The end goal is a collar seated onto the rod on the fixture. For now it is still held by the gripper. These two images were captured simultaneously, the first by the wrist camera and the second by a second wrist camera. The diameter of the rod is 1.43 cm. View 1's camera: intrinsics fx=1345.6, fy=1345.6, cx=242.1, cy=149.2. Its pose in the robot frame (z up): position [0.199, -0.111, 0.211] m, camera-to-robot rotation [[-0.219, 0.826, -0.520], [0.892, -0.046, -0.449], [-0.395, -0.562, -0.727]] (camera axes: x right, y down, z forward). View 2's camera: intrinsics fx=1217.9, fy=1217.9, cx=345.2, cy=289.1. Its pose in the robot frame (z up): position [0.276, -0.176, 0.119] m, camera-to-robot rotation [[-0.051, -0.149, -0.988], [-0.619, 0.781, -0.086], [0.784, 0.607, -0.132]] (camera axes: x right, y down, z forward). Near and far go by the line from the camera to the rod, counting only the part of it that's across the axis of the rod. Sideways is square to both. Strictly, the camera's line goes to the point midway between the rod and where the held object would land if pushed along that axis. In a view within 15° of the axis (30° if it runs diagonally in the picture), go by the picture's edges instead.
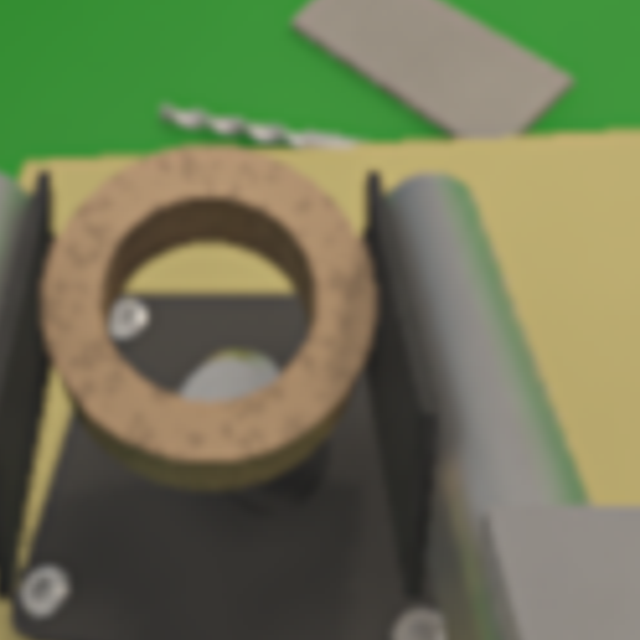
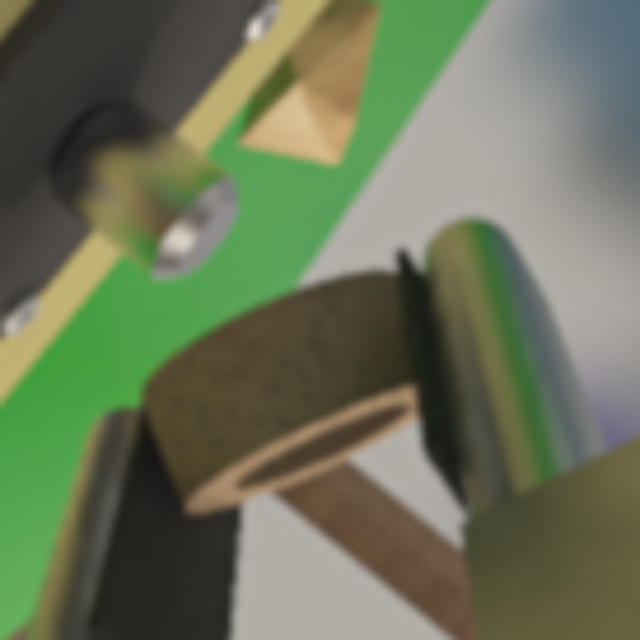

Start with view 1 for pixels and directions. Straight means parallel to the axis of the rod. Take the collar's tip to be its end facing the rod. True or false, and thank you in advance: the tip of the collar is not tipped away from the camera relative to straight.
False
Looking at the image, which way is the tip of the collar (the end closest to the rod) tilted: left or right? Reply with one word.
left
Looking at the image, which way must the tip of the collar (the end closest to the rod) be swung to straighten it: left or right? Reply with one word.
right
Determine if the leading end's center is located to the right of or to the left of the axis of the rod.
right
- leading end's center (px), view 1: (209, 337)
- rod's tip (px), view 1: (220, 400)
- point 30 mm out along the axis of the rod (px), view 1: (93, 268)
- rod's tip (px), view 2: (208, 239)
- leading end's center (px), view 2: (274, 339)
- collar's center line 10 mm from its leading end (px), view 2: (312, 420)
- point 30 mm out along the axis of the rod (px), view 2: (422, 406)
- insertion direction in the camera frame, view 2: [-0.78, -0.61, 0.13]
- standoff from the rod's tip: 13 mm
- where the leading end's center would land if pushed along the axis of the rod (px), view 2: (187, 270)
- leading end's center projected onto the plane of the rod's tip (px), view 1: (255, 389)
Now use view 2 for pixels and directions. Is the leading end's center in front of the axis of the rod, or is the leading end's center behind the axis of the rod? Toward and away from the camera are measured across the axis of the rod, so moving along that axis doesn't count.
behind
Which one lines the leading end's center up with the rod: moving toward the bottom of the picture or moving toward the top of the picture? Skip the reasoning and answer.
up
